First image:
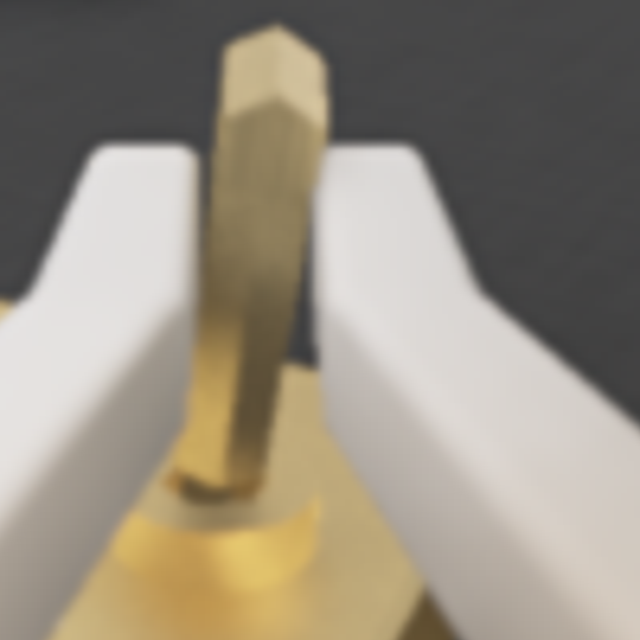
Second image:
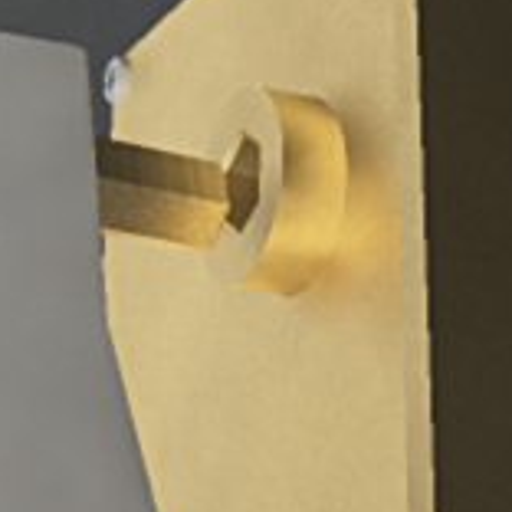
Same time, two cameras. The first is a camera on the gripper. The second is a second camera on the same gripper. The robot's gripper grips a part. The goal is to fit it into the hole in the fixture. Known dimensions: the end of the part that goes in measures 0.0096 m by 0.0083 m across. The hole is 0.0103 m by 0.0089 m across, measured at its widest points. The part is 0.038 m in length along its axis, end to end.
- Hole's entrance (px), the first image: (214, 474)
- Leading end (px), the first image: (219, 462)
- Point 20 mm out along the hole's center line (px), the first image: (220, 283)
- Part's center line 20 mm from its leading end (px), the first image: (249, 268)
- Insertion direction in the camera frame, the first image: [-0.04, 0.91, 0.42]
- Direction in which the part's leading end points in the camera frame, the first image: [-0.14, 0.88, 0.45]
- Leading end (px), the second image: (208, 208)
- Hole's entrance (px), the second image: (237, 184)
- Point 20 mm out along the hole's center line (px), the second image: (47, 149)
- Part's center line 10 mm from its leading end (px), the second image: (116, 188)
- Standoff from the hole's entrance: 3.8 mm
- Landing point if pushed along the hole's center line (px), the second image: (245, 215)
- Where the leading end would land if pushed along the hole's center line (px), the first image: (217, 497)
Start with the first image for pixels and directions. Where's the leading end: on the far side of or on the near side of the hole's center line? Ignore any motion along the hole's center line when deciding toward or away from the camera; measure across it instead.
Near side
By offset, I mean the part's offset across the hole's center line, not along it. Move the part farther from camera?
Yes
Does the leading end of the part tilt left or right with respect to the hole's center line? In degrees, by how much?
Left, 6°
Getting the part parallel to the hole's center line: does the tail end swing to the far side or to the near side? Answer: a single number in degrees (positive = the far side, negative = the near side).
2
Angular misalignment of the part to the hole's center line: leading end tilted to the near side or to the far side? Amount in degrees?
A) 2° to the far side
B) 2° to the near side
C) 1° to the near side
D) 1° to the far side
A
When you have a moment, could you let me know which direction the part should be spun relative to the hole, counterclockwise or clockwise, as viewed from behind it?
Clockwise
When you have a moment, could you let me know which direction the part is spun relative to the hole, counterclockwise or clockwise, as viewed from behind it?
Counterclockwise
